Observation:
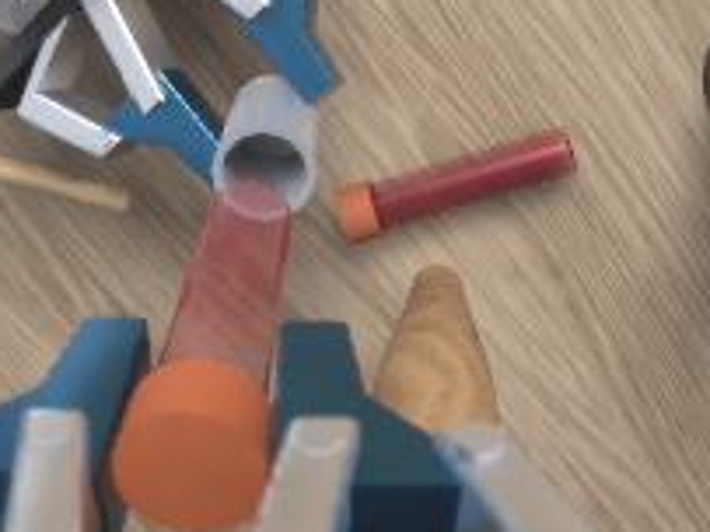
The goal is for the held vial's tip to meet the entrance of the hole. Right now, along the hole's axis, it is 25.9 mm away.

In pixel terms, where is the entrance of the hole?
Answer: (263, 173)

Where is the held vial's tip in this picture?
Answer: (251, 215)

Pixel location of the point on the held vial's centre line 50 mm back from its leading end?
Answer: (209, 389)

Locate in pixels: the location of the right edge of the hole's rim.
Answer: (305, 182)

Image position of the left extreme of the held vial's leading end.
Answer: (215, 207)

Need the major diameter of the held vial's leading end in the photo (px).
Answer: 74 px

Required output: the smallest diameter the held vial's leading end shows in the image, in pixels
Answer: 67 px

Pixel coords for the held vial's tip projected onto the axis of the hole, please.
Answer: (251, 234)

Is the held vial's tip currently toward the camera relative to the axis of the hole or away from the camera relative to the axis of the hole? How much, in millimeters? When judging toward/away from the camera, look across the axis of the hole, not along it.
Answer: toward, 3.4 mm

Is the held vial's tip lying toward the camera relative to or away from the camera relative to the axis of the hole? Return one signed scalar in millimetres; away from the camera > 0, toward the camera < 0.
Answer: -3.4

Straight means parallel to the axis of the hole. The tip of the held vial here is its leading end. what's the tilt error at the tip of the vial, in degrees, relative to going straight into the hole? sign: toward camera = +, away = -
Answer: -2°

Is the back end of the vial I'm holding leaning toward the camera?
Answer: Yes.

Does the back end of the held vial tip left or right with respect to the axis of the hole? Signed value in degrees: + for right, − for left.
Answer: -1
